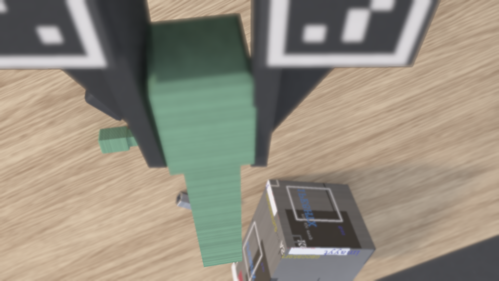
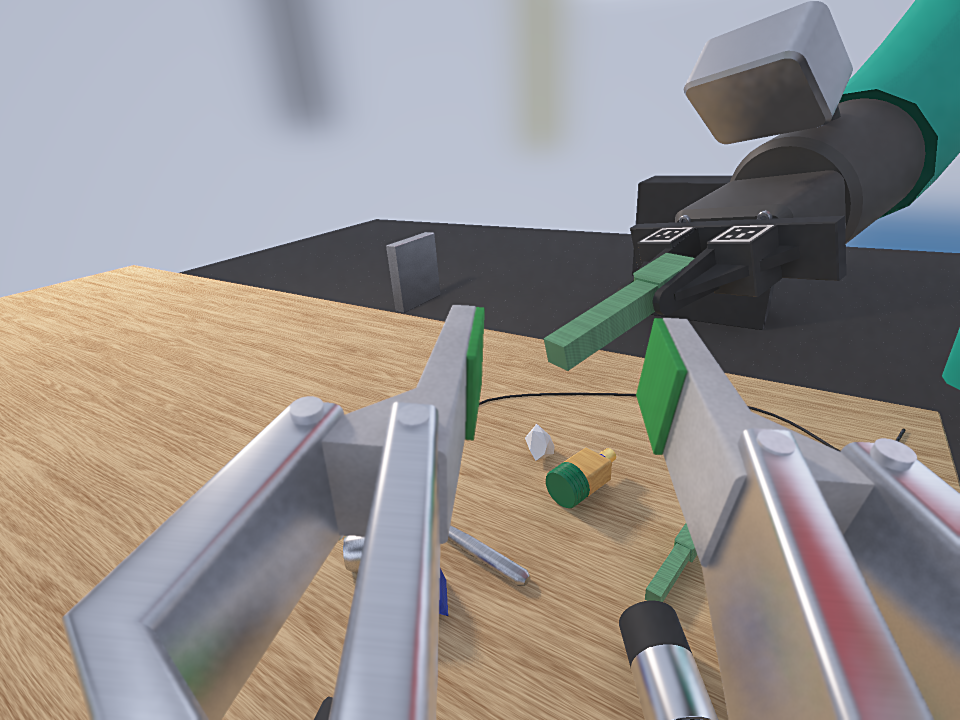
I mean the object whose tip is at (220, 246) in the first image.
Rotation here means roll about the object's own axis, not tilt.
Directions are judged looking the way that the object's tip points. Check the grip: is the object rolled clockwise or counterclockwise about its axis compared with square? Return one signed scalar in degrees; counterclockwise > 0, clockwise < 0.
8.7
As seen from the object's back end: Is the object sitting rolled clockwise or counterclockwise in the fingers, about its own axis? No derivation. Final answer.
counterclockwise
